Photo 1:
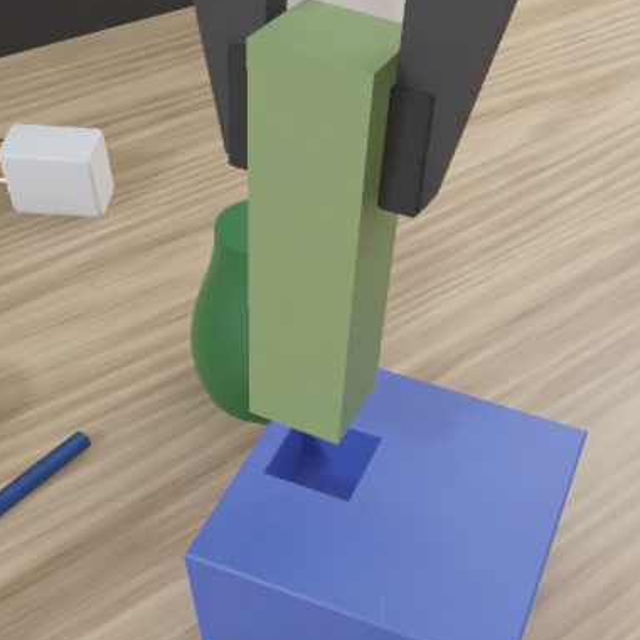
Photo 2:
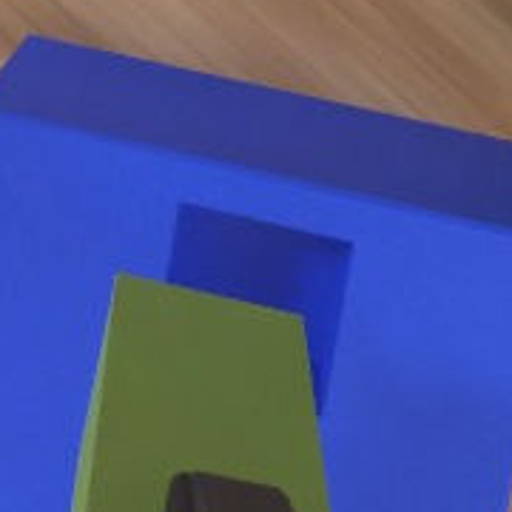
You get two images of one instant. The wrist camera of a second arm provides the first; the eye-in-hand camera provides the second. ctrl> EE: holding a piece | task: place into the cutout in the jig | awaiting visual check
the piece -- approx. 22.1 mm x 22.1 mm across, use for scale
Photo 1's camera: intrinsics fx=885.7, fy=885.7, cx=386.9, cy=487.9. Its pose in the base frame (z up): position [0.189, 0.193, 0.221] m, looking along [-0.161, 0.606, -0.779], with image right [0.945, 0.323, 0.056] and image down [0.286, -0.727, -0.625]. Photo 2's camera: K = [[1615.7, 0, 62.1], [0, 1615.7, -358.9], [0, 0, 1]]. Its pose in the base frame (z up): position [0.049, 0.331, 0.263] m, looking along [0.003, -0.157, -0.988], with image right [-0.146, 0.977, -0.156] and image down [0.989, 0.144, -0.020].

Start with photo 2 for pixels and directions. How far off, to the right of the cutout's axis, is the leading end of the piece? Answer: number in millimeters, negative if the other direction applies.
-6.0
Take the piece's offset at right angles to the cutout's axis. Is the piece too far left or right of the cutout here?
left
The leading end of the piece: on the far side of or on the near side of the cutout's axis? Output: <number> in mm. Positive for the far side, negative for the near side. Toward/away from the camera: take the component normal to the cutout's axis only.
-0.1
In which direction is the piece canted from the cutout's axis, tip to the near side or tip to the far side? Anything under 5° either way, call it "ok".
ok
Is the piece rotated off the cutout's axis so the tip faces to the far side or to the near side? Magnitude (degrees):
near side, 2°
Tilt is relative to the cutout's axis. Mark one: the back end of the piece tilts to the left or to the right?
right
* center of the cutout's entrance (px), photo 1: (323, 454)
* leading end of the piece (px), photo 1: (314, 399)
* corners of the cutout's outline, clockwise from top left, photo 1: (301, 411), (381, 437), (348, 500), (263, 472)
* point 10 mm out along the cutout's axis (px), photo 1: (323, 428)
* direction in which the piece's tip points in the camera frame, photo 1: [-0.11, 0.67, 0.74]
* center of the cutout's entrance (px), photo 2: (249, 309)
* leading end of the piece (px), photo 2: (190, 384)
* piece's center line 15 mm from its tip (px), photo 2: (189, 450)
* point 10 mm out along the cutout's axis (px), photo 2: (246, 339)
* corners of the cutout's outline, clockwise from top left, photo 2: (179, 202), (353, 243), (321, 417), (148, 373)
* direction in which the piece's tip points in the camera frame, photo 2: [0.09, -0.02, 1.00]
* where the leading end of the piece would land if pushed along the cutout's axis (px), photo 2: (205, 299)
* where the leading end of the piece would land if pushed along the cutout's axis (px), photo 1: (315, 470)
